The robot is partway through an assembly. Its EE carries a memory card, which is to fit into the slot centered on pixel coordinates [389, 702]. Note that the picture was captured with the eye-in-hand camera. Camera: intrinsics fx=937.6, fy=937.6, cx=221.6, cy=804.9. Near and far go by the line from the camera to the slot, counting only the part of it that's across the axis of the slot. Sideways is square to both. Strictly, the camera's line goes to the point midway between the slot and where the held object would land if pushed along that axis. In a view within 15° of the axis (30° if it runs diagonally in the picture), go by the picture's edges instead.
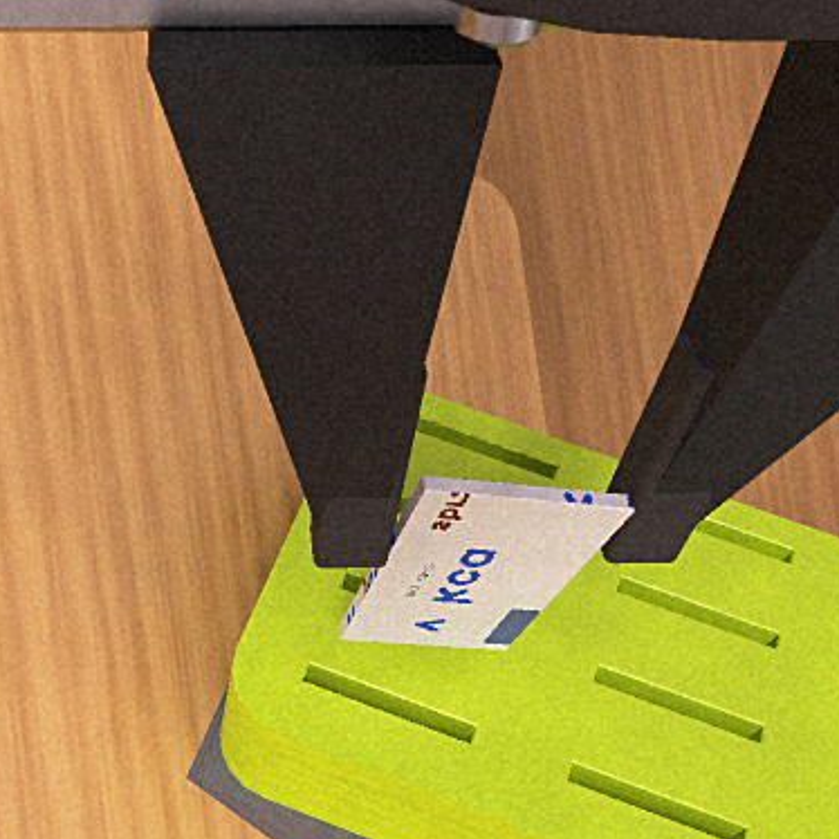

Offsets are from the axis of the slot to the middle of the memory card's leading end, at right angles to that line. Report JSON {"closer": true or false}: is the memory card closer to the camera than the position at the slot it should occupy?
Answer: {"closer": false}

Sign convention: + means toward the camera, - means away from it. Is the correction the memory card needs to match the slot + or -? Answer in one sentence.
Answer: The correction is +.

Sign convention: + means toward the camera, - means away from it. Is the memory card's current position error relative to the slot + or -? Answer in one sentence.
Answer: The error is -.

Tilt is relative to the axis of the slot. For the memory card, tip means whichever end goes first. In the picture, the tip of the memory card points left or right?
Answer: left

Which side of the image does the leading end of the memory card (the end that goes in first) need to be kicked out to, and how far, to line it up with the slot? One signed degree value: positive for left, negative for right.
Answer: -6°

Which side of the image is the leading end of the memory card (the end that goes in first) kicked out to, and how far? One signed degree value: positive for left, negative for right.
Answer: 6°

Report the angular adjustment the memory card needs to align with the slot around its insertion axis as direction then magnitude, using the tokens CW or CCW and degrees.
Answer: CW 23
